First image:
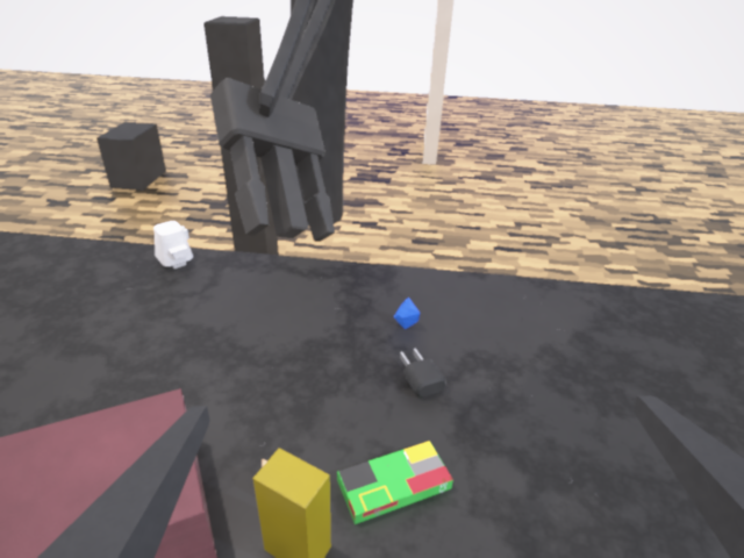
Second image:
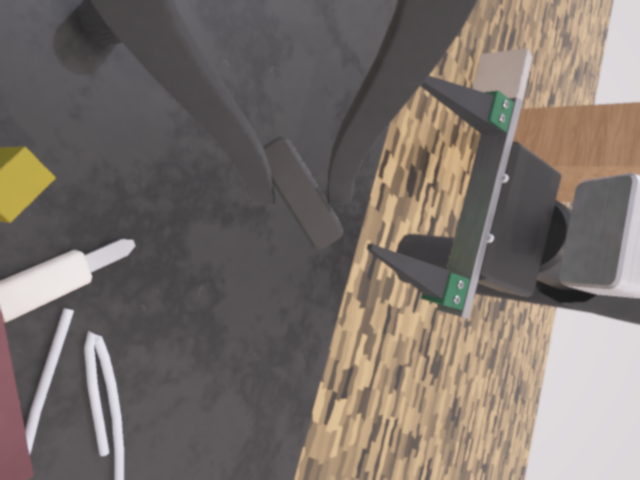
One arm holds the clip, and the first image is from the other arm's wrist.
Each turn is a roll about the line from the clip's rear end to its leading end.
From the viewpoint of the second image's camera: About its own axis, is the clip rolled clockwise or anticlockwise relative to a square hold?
Anticlockwise

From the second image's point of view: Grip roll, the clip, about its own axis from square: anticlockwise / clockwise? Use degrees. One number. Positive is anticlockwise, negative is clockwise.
32

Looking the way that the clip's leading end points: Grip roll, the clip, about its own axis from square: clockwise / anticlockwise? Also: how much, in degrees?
32° anticlockwise

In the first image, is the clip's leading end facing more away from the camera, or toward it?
Toward

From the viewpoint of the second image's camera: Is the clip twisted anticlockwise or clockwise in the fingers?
Anticlockwise
